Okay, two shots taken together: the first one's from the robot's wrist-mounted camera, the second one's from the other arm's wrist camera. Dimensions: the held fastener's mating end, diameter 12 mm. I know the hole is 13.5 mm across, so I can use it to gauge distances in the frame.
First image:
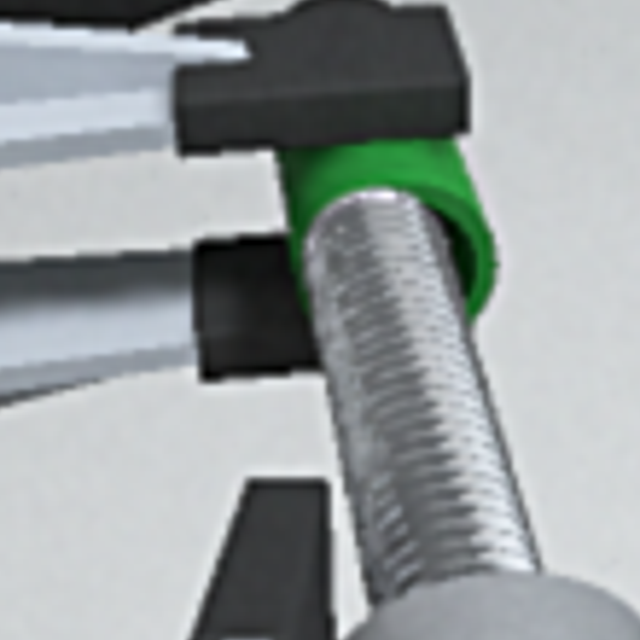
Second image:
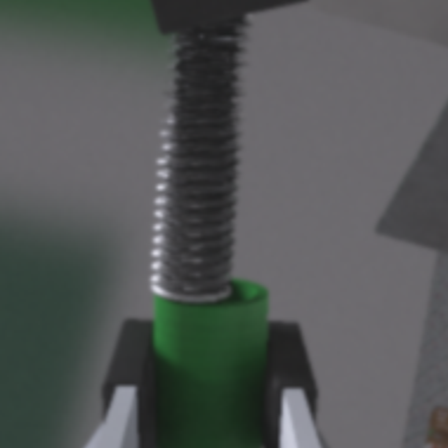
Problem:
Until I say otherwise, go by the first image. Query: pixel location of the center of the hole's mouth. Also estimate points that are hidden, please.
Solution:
(398, 273)
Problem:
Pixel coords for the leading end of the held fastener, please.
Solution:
(372, 247)
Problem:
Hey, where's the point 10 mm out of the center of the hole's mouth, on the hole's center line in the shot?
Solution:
(416, 333)
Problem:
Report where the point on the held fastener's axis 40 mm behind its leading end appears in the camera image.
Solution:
(448, 559)
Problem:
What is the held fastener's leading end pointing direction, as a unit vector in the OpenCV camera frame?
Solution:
[-0.20, -0.66, 0.73]
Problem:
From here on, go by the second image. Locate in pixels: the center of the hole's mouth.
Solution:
(211, 290)
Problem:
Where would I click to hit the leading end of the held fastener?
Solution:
(191, 291)
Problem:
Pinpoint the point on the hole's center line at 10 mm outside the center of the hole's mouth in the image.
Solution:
(212, 225)
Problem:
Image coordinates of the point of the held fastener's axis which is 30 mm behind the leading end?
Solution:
(205, 84)
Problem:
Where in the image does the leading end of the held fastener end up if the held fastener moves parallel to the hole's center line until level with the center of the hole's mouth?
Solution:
(191, 294)
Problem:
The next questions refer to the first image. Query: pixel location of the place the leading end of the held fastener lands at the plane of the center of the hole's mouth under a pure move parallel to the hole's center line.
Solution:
(371, 245)
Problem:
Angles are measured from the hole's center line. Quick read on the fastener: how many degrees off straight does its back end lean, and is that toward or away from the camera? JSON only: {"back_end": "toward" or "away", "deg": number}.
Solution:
{"back_end": "away", "deg": 3}
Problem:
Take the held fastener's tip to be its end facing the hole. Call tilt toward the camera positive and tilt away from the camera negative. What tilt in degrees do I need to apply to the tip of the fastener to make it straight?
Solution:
-3°
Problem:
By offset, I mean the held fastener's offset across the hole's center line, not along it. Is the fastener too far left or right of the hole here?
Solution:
left
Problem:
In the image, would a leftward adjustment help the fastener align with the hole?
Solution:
No
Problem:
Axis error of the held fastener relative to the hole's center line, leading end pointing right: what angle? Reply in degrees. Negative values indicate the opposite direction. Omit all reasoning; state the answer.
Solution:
1
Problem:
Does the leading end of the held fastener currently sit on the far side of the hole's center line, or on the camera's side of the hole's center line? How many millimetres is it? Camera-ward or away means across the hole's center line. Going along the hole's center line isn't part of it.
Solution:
Camera's side, 3 mm
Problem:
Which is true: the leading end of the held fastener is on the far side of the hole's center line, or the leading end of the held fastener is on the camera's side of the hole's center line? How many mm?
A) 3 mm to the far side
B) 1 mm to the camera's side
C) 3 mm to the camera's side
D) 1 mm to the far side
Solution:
C
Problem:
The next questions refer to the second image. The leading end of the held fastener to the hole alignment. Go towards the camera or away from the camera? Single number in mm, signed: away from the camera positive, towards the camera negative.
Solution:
2
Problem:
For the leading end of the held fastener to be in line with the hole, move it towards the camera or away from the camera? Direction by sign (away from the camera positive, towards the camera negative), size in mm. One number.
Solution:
2
